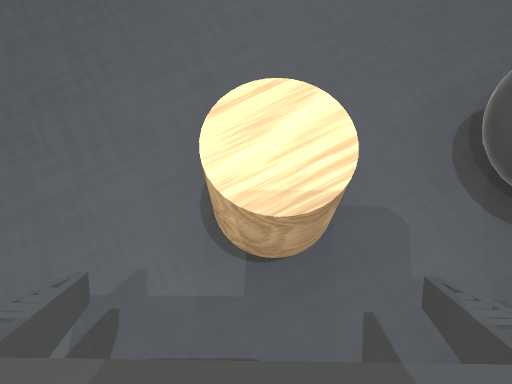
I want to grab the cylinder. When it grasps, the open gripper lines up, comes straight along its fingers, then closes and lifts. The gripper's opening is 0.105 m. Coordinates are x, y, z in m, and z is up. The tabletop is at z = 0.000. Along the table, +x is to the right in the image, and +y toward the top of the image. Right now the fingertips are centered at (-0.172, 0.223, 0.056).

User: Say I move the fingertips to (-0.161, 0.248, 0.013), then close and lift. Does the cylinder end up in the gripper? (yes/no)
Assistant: no

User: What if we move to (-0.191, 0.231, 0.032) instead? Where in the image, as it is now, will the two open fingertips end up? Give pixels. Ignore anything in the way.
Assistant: (66, 277) and (344, 281)

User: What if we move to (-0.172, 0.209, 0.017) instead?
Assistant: (121, 343) and (390, 347)

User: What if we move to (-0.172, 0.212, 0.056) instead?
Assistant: (83, 325) and (428, 329)
